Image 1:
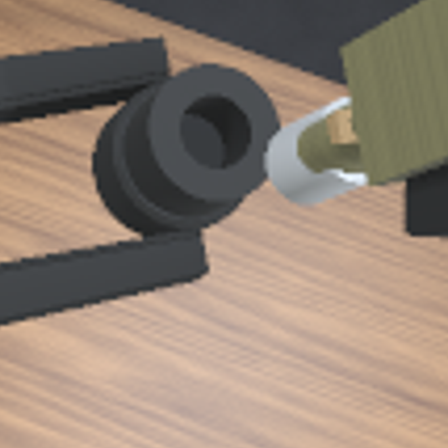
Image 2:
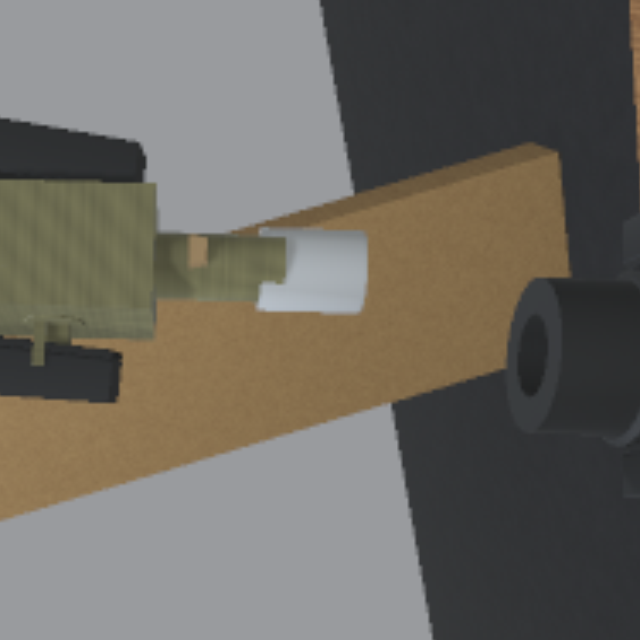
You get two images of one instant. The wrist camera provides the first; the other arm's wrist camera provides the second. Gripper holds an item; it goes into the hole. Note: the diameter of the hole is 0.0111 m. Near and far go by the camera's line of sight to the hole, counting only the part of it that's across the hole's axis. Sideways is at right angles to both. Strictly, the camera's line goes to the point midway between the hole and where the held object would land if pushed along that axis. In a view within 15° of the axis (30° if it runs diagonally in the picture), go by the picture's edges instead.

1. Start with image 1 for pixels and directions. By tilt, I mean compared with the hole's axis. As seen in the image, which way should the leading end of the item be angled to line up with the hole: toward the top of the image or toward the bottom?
bottom
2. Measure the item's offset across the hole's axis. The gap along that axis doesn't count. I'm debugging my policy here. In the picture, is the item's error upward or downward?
Downward
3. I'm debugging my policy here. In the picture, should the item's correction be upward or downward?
Upward
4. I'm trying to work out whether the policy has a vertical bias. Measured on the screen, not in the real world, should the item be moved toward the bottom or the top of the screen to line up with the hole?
Top
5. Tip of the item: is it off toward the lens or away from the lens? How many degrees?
Toward the lens, 4°
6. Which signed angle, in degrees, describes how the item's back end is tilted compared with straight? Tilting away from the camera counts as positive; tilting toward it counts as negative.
+4°
